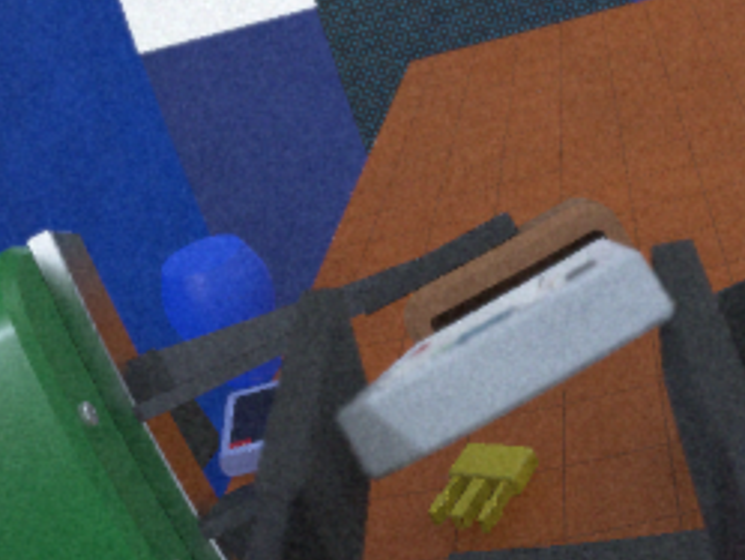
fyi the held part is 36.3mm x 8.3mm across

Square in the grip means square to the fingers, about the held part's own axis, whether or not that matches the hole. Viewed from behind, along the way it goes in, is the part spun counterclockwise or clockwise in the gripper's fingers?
counterclockwise

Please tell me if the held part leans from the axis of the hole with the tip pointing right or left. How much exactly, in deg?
0.6 degrees right

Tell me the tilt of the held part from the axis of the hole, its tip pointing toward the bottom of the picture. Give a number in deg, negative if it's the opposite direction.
+2.2

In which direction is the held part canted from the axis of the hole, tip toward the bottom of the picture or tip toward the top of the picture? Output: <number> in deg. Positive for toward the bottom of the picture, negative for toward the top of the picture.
+2.2
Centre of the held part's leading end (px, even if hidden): [521, 314]
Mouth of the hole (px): [525, 295]
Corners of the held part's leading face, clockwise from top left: [417, 348], [603, 241], [625, 277], [439, 384]
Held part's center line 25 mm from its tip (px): [515, 331]
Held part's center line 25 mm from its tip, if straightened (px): [517, 337]
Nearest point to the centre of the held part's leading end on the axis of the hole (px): [523, 313]
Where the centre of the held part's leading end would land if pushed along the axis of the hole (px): [524, 295]
